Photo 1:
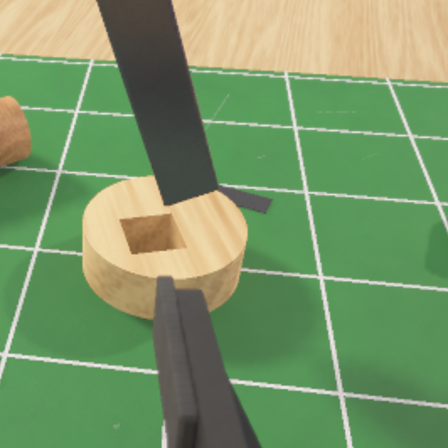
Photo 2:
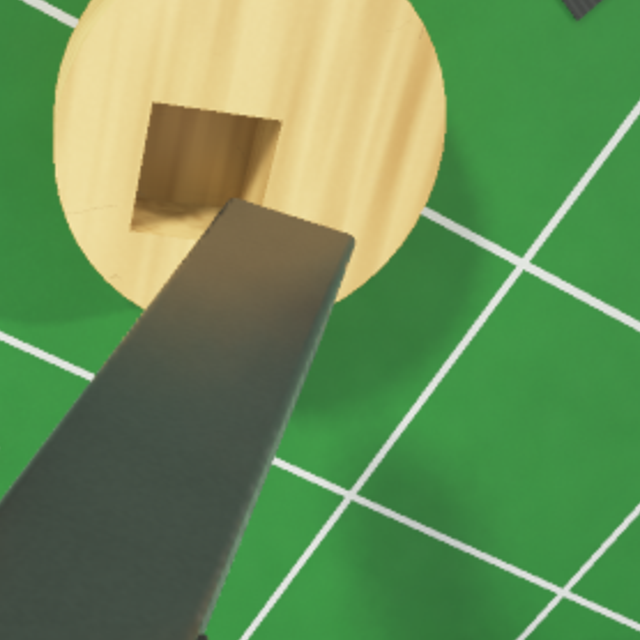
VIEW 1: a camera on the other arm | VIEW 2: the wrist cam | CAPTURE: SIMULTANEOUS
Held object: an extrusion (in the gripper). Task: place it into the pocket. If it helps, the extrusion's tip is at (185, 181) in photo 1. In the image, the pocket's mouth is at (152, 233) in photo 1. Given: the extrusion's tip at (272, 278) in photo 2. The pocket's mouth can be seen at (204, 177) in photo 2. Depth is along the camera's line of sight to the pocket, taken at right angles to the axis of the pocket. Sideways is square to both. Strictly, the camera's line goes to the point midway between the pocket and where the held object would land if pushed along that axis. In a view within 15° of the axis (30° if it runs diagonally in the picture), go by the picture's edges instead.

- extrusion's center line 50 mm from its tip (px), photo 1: (151, 63)
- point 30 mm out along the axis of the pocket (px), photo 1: (157, 168)
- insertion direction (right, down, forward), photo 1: [0.00, 0.77, 0.63]
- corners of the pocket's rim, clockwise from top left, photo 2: (152, 101), (282, 120), (252, 248), (129, 231)
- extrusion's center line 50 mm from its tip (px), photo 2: (197, 415)
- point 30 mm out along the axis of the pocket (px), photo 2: (224, 239)
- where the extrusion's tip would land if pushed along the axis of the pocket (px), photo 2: (248, 218)
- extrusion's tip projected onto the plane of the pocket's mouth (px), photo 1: (178, 240)
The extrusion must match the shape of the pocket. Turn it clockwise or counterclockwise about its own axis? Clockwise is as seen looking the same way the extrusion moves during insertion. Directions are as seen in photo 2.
counterclockwise
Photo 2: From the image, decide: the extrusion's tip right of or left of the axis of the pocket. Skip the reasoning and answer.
right
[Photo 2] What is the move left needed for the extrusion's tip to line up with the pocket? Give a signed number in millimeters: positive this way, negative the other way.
4.5
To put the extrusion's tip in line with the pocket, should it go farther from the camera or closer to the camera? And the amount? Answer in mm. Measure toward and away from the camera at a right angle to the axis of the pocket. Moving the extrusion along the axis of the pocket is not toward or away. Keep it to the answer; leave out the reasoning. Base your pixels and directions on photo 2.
closer, 9.6 mm
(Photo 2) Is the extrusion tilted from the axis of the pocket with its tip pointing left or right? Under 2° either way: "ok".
right
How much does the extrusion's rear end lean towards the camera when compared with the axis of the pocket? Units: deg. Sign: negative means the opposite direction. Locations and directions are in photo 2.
10
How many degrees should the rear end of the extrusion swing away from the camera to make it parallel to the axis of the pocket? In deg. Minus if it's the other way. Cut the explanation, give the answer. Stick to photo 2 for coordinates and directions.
10
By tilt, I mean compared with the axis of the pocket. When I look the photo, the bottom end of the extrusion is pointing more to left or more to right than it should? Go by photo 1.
right
